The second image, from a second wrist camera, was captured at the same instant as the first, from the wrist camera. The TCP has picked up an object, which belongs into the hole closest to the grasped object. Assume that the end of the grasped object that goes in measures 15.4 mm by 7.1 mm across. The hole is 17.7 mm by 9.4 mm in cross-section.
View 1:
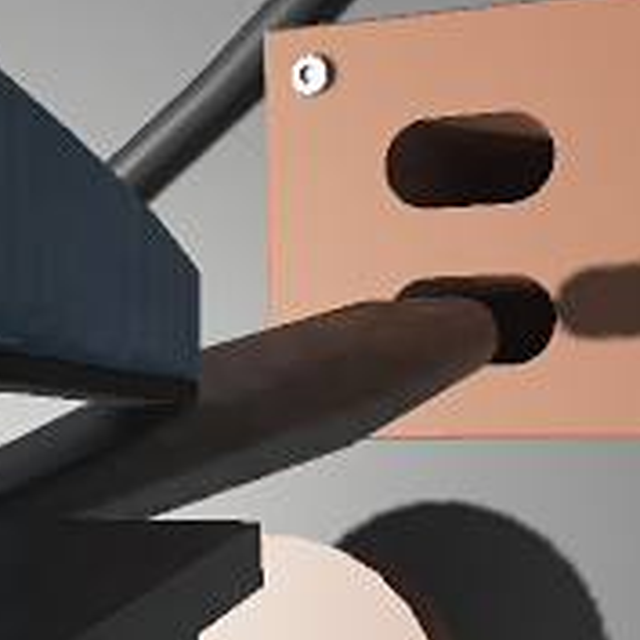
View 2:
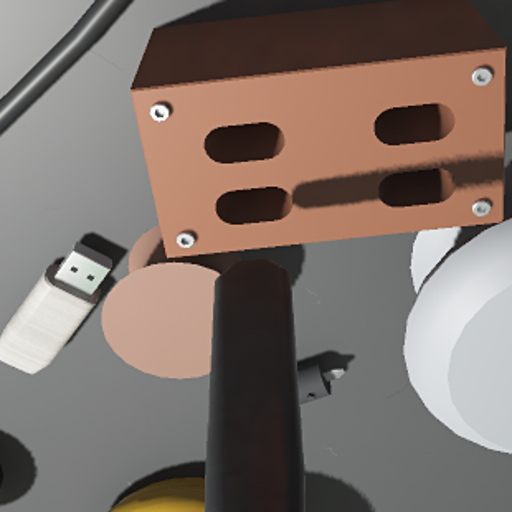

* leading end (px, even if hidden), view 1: [423, 333]
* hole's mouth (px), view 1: [469, 321]
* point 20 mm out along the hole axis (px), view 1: [424, 314]
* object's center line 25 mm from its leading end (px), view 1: [349, 364]
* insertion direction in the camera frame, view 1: [0.40, -0.06, 0.92]
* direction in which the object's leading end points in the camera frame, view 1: [0.39, -0.18, 0.90]
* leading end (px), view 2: [252, 267]
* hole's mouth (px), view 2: [253, 205]
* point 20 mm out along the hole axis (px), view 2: [253, 263]
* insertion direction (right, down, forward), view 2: [-0.03, -0.41, 0.91]
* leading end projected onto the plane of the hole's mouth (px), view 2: [253, 212]
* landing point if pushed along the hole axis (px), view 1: [466, 338]

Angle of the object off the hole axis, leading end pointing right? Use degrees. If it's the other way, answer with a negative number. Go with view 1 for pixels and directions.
0

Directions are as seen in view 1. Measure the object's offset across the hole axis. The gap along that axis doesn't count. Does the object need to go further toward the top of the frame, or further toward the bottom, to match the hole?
Further toward the top

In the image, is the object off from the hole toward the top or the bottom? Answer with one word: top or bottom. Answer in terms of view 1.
bottom

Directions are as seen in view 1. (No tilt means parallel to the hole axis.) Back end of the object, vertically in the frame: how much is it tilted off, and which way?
7°, down

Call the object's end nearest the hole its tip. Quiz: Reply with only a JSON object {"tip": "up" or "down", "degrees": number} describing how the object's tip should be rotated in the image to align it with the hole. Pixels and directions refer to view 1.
{"tip": "down", "degrees": 7}

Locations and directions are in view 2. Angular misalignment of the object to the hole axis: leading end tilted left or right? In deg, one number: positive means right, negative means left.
-1
